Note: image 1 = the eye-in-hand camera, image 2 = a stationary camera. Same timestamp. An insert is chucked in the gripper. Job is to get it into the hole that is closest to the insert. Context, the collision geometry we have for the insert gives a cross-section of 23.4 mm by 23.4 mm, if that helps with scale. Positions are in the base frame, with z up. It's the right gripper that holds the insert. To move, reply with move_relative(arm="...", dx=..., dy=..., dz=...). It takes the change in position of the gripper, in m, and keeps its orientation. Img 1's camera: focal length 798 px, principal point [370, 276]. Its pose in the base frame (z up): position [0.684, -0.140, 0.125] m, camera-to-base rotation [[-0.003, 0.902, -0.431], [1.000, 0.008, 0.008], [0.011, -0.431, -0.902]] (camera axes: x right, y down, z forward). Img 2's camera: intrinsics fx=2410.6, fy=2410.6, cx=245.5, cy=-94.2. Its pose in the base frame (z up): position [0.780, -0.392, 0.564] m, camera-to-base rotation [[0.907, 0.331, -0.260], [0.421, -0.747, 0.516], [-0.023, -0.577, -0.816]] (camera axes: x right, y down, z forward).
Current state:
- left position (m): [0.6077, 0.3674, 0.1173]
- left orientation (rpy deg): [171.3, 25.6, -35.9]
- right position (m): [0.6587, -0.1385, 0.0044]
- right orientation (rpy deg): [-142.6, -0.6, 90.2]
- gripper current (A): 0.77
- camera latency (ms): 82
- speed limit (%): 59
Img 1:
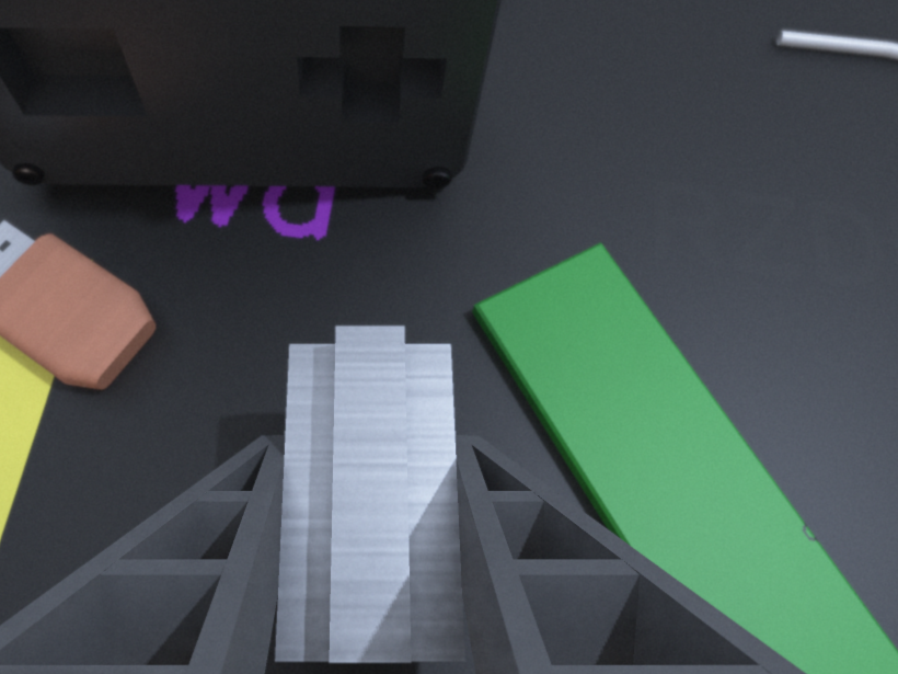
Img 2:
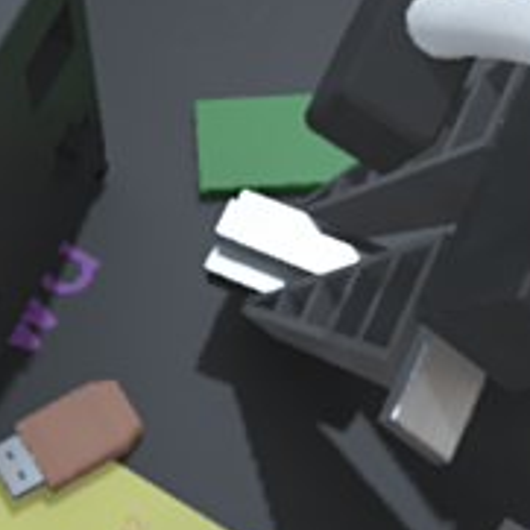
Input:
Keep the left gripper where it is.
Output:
move_relative(arm="left", dx=0.0000, dy=0.0000, dz=0.0000)
